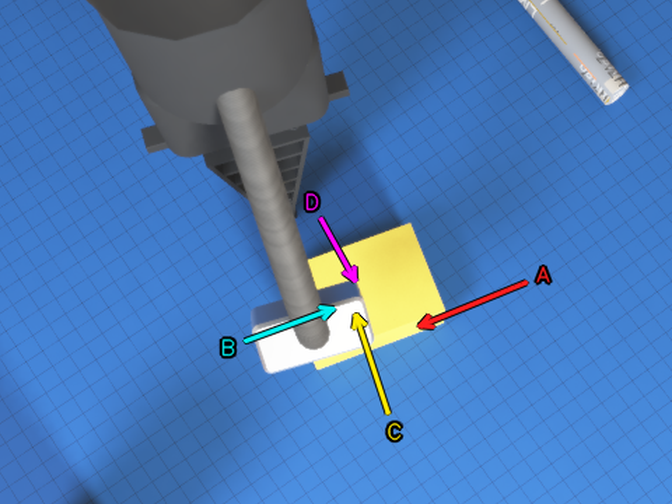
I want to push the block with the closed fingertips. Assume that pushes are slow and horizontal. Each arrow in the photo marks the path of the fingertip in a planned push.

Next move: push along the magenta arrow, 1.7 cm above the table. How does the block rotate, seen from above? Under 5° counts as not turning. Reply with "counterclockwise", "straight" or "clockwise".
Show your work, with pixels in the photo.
The push goes from [321, 218] to [354, 279].
In the photo, it goes mostly down.
The center of mass is at [363, 297].
The push's line passes through the center of mass.
Pushing down, through the center of mass, slides it with almost no turn.
Answer: straight
